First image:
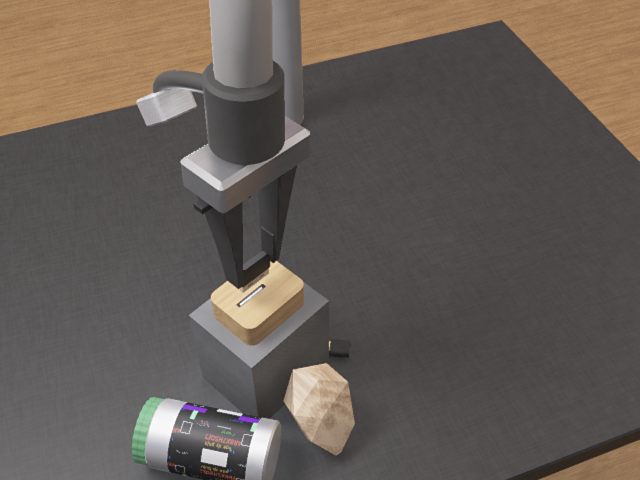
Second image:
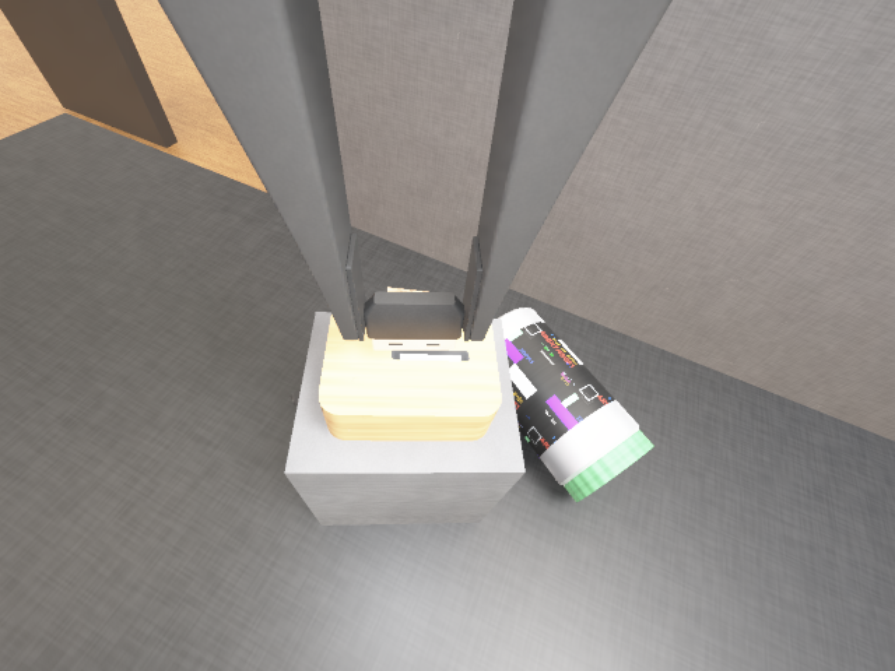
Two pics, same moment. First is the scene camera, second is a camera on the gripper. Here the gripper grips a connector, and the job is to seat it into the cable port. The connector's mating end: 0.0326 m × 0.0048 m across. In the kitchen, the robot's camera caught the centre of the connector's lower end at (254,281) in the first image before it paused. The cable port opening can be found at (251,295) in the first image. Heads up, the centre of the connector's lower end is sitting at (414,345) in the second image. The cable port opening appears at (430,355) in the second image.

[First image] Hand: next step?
Swing the connector's back end 2.3 deg to the left, pivoting on its leading end. Move the connector 4.3 mm to the left and 6.6 mm nearer to the camera. Then guide it straight in.
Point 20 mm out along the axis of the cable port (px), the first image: (249,281)
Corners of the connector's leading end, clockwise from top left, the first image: (239,290), (265,270), (269,273), (242,293)
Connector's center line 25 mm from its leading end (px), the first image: (253,263)
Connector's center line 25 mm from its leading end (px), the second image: (414,304)
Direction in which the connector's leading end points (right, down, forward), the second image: [-0.06, 0.59, 0.81]
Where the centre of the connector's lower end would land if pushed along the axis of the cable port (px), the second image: (413,359)
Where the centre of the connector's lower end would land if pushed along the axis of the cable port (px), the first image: (255,289)
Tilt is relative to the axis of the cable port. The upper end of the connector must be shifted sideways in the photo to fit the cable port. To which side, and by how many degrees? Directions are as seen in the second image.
Right, 2.7°
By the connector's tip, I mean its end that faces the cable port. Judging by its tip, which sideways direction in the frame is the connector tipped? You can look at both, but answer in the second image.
Right
